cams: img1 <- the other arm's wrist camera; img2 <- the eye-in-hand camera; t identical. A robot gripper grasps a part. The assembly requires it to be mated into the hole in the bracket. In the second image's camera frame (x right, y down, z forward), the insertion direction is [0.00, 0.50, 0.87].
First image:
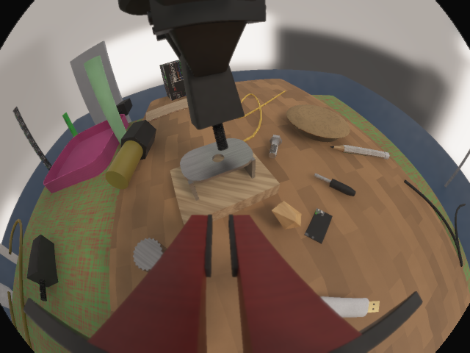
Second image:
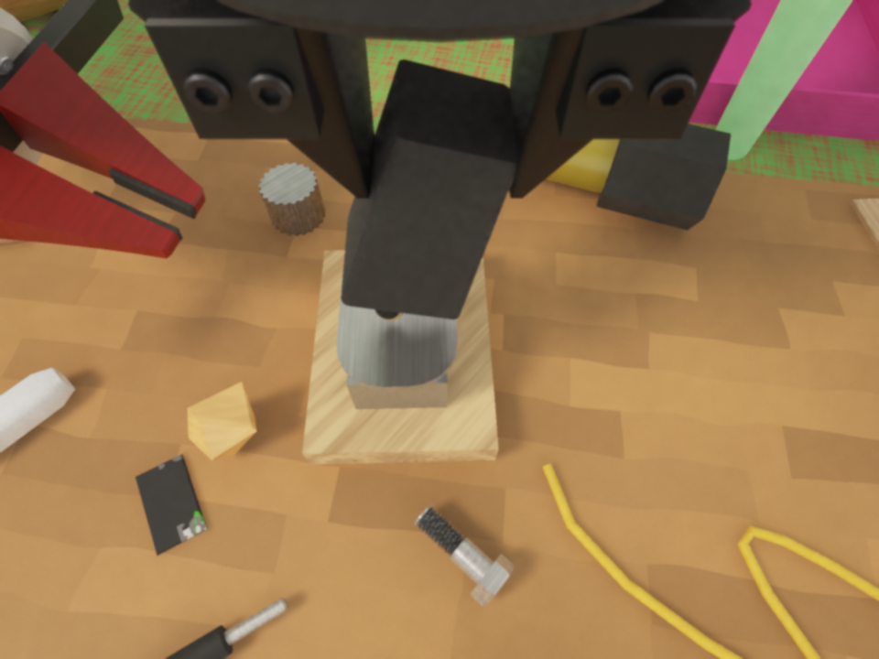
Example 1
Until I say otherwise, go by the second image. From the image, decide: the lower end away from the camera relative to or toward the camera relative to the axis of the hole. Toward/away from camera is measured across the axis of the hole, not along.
toward
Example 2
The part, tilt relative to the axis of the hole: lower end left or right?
left
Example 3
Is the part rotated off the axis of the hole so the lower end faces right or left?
left
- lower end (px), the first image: (223, 148)
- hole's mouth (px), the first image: (218, 157)
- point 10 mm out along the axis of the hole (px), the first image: (216, 147)
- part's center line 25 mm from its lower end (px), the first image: (215, 115)
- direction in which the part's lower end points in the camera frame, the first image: [0.19, 0.82, 0.54]
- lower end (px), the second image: (387, 308)
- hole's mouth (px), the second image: (390, 308)
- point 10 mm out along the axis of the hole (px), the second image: (387, 290)
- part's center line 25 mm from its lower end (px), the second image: (405, 257)
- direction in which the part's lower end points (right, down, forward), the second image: [-0.27, 0.50, 0.82]
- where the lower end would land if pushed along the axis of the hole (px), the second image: (389, 321)
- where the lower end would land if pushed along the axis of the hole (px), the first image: (224, 156)
